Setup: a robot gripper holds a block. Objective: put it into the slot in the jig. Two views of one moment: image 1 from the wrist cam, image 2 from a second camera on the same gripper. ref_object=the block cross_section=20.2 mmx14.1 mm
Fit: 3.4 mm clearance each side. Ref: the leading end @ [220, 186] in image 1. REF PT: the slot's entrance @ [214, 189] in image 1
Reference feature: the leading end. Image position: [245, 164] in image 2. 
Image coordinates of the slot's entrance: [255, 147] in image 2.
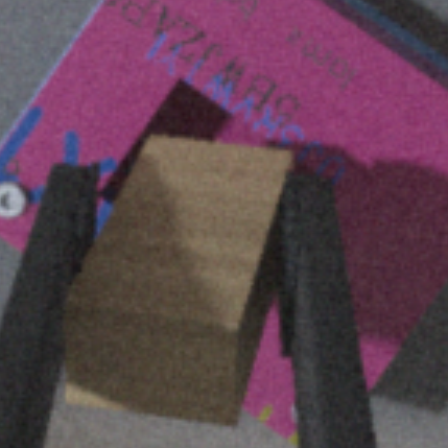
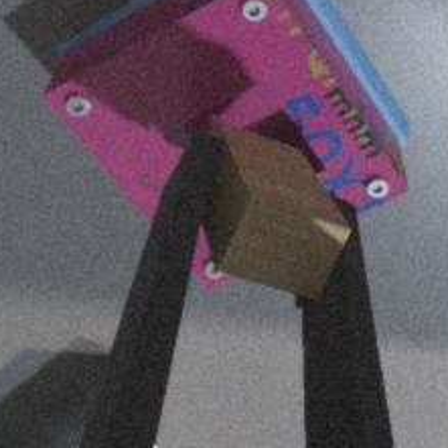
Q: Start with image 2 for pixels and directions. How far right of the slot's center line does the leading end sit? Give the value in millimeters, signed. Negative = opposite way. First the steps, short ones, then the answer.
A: Leading end at [245, 164], slot at [255, 147]
Gap along the axis ≈ 4.3 mm
Pushed straight in, it lands at [246, 151]
Its miss has a component of 8.2 px left
Scale that way ≈ 4.53 px/mm
Offset = 8.2 / 4.53 = 1.8 mm
Answer: -1.8

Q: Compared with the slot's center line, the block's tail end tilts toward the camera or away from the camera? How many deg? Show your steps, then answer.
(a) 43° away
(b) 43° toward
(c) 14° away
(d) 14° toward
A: Leading end at [245, 164]
30 mm back along its center line: [277, 233]
If it were straight, that would be at [236, 269]
The difference has a component of 30.7 px toward the camera
At about 4.33 px/mm, that's 30.7 / 4.33 = 7.1 mm
Its tail end leans asin(7.1 / 30) = 14° that way, so its leading end points away from the camera
Answer: d

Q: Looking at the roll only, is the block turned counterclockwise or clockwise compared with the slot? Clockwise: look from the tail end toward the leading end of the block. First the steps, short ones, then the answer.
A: Across its leading end, its midline runs from [232, 193] to [259, 134]
Matched to the slot, that would run from [218, 184] to [272, 144]
So it's rolled about 31° counterclockwise
Answer: Counterclockwise

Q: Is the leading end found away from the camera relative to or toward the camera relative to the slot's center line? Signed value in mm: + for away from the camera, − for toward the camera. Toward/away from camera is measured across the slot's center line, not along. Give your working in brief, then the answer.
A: Image 2: leading end at [245, 164], slot at [255, 147]
Image 1: leading end at [220, 186], slot at [214, 189]
Let g be the gap along the axis, d the offset away from image 2's camera, and s the offset to the right in image 2
s ≈ -1.8 mm
In image 2 it looks 3.6 mm out along the axis: 0.6 g + 0.8 d + 0.01 s = 3.6
In image 1 it looks -0.8 mm out along the axis: 0.29 g - 0.75 d + 0.59 s = -0.8
Solving: g = 4.3 mm, d = 1.3 mm
Answer: 1.3

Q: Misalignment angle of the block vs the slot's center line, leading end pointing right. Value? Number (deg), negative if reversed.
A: -13
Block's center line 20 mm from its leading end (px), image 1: [185, 276]
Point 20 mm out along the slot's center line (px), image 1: [199, 235]
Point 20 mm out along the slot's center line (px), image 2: [251, 209]
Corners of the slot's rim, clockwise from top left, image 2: [181, 124], [263, 80], [326, 169], [247, 209]
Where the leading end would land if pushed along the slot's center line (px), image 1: [223, 177]

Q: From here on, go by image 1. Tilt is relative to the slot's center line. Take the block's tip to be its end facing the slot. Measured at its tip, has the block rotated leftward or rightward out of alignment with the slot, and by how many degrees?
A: Rightward, 2°

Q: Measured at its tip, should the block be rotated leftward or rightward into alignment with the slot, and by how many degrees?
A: Leftward, 2°

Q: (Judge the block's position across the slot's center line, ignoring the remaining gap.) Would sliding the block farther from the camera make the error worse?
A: No

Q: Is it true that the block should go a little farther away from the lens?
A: Yes

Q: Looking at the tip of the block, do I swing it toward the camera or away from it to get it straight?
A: Away

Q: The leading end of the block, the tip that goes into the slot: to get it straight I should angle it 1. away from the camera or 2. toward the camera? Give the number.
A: 1

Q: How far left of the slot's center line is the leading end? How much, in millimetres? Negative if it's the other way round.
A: -0.7
